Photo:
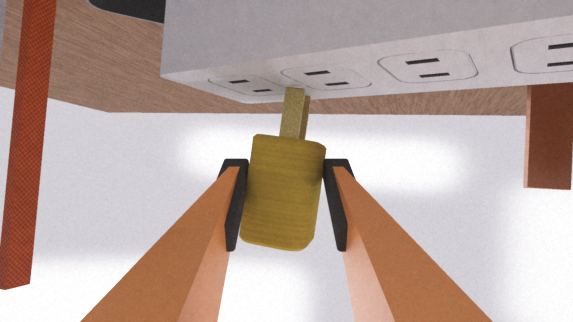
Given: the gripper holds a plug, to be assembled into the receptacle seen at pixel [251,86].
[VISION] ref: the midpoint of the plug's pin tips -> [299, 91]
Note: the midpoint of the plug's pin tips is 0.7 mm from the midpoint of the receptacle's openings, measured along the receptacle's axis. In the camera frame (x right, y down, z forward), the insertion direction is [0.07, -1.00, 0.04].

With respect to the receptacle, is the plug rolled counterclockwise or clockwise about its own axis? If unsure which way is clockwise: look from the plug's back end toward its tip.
clockwise
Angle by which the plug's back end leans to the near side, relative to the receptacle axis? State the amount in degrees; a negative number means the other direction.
-3
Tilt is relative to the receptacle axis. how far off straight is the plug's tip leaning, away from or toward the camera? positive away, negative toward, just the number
-3°
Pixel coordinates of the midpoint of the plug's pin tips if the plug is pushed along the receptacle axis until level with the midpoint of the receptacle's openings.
[299, 89]
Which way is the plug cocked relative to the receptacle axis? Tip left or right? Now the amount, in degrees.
right, 4°
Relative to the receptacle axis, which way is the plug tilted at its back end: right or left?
left
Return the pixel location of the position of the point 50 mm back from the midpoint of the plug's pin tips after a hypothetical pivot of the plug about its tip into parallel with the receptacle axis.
[289, 239]
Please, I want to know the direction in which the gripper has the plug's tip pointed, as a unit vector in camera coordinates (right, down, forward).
[0.14, -0.99, -0.02]
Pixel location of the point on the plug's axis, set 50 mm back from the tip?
[278, 236]
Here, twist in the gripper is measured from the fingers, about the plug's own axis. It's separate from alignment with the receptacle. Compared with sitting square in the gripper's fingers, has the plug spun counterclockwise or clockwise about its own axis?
counterclockwise
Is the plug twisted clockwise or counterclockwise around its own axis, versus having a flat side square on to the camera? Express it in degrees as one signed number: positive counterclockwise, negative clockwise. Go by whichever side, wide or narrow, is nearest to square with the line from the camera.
12
